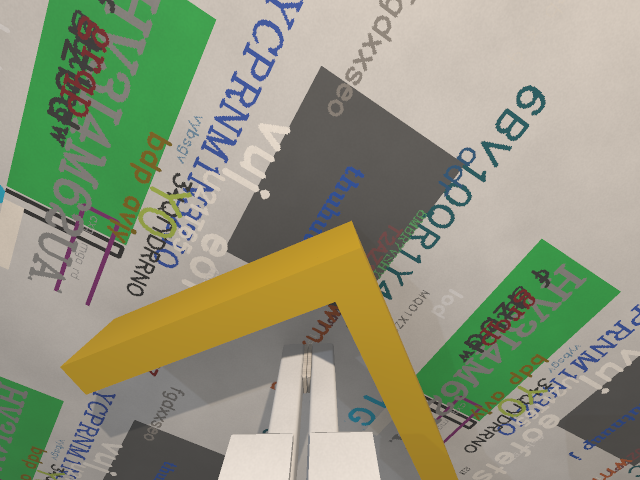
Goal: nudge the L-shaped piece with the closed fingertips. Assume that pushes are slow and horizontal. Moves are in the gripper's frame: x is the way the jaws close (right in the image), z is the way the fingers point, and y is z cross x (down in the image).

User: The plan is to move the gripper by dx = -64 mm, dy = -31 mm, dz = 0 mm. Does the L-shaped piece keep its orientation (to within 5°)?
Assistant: No
